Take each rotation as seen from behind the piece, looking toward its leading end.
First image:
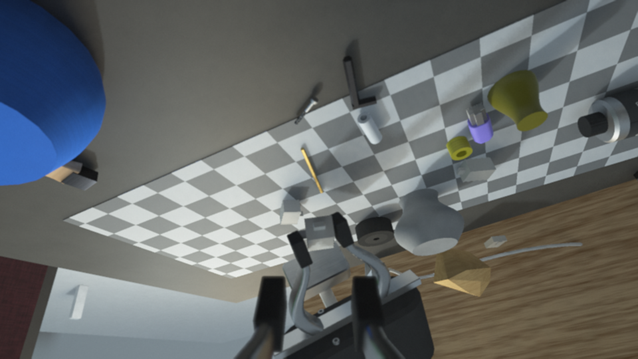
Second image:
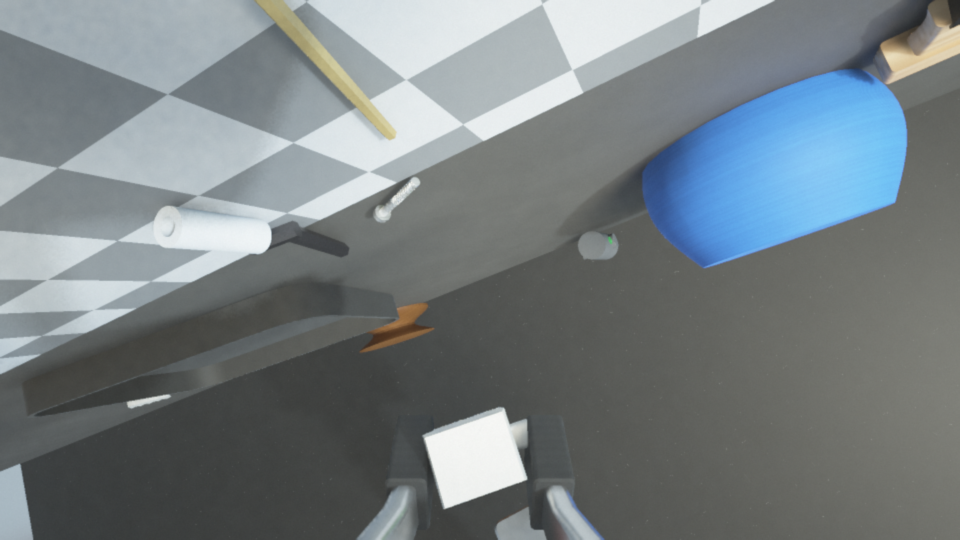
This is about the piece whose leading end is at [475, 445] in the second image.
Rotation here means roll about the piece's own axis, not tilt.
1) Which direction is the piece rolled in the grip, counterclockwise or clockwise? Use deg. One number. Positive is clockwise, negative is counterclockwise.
-18
